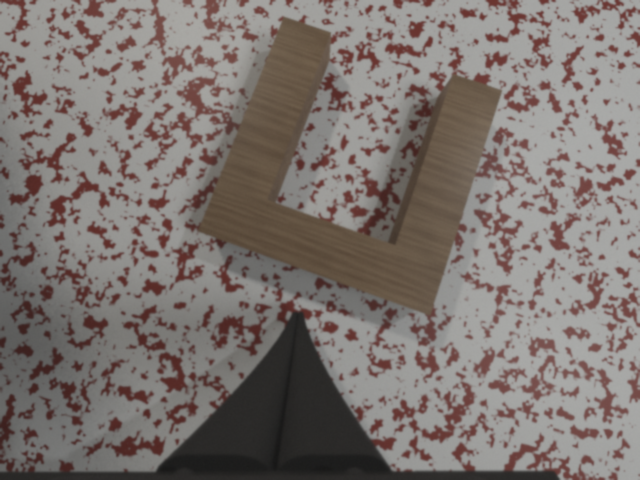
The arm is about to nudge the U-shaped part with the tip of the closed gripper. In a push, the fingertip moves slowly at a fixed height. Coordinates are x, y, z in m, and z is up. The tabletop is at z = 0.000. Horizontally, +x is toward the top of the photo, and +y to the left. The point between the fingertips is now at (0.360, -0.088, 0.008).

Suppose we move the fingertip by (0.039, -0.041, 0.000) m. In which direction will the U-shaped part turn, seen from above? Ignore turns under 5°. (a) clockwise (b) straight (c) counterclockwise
c

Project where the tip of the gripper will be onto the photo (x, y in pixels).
(381, 238)

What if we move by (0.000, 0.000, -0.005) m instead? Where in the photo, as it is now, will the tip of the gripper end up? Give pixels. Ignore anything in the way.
(299, 317)
